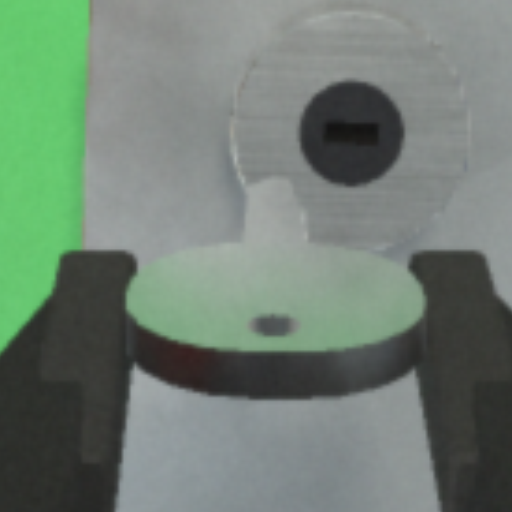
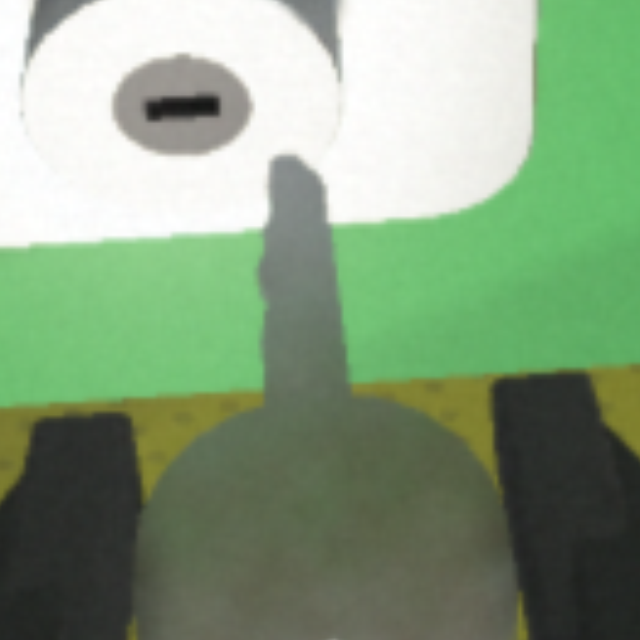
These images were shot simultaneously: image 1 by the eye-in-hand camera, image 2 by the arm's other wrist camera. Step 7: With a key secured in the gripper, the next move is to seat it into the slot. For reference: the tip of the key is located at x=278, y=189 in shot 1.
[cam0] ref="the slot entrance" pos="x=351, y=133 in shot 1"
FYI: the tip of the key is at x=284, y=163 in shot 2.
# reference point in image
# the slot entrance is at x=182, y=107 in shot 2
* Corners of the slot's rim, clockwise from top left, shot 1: x=324, y=121, x=379, y=123, x=378, y=145, x=323, y=143
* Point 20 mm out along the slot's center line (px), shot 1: x=368, y=189
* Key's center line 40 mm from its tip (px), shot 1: x=274, y=342
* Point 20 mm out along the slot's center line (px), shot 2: x=176, y=294
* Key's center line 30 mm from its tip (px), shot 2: x=318, y=517
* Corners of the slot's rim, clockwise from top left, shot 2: x=143, y=98, x=218, y=93, x=220, y=115, x=146, y=120
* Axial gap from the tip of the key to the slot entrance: 10.5 mm
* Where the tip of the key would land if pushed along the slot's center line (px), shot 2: x=280, y=71
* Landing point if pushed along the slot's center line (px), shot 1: x=275, y=159
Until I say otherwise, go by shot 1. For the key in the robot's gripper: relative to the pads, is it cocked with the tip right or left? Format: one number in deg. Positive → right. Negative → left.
2
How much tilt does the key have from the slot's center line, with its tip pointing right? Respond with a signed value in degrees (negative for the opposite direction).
2
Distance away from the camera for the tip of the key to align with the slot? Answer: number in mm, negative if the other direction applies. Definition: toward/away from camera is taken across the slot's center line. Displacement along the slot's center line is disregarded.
-1.2
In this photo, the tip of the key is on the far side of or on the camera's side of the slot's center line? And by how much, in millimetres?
Far side, 1.2 mm
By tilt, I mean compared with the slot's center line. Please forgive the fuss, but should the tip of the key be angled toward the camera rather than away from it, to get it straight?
Yes
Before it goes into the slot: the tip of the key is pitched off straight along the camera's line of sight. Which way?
Away from the lens
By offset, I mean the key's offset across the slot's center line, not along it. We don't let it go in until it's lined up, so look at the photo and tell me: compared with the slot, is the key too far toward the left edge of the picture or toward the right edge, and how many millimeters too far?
Toward the left edge, 9.1 mm
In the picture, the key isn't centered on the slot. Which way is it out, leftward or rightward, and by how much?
Leftward, 9.1 mm
